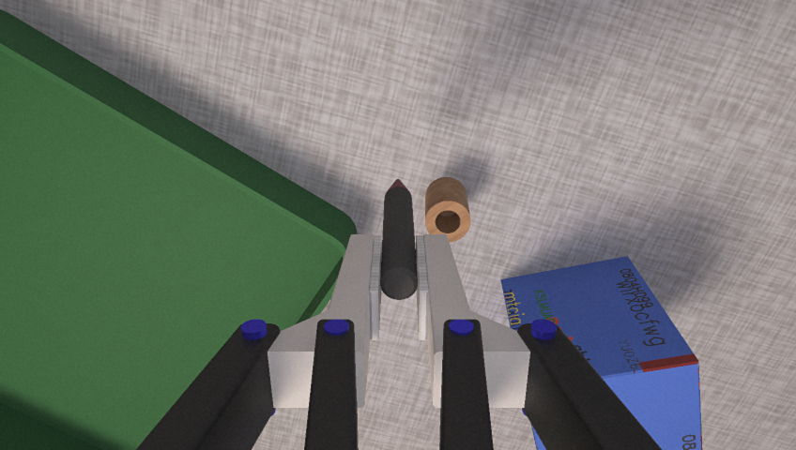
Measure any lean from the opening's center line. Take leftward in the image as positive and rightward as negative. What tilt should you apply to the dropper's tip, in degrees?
-3°

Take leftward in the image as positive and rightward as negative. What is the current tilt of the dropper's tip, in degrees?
3°

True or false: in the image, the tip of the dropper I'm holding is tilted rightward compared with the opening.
False

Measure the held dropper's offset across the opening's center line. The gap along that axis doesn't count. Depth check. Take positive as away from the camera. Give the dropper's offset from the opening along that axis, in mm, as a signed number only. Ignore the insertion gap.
-18.0

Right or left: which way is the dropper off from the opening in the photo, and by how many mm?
Left, 18.1 mm
